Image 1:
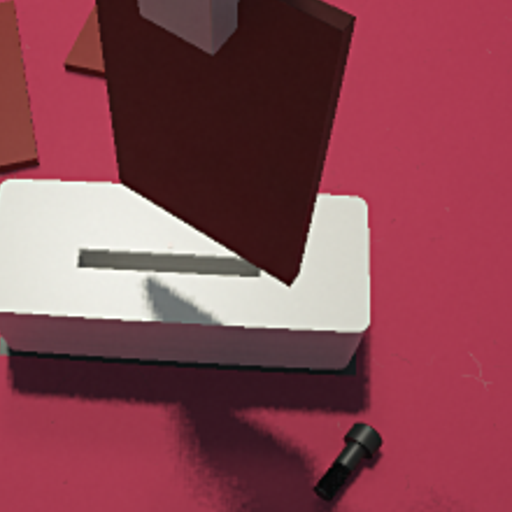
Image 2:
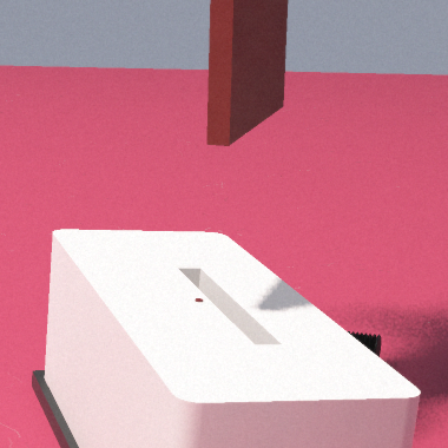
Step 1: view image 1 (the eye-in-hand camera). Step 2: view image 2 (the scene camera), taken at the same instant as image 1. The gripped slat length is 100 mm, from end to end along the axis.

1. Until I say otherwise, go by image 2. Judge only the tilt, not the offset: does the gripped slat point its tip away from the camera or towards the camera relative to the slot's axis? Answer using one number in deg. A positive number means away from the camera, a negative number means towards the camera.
1
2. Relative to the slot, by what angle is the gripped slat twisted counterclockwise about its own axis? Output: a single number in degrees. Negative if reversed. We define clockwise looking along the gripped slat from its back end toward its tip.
-32
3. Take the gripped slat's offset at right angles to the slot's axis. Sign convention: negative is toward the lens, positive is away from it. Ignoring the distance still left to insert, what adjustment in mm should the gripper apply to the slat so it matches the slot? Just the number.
-13.9
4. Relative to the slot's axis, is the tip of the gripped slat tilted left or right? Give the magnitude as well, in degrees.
4° right
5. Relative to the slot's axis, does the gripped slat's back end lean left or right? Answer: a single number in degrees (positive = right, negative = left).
-4
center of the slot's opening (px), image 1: x=169, y=263
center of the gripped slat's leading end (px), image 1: x=206, y=227
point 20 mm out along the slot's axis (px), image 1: x=166, y=236
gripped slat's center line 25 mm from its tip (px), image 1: x=207, y=178
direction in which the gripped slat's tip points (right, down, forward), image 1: [-0.01, 0.48, 0.88]
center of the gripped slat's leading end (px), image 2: x=248, y=124
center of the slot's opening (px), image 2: x=226, y=301
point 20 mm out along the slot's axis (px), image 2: x=234, y=216
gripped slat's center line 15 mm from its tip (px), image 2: x=250, y=58
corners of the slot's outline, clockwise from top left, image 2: x=177, y=265, x=200, y=266, x=284, y=343, x=256, y=343
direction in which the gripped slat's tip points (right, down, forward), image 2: [-0.02, 0.95, 0.31]
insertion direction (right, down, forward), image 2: [-0.09, 0.95, 0.29]
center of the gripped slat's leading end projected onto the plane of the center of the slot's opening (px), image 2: x=232, y=285
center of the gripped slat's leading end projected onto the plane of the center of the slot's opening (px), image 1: x=206, y=281
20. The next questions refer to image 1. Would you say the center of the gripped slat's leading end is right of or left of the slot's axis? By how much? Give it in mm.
12.0 mm right
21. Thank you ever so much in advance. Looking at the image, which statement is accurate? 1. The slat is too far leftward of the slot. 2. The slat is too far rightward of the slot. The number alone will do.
2
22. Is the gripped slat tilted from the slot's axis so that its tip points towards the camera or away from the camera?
towards
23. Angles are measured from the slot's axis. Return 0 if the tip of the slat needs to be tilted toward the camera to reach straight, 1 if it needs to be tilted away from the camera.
1
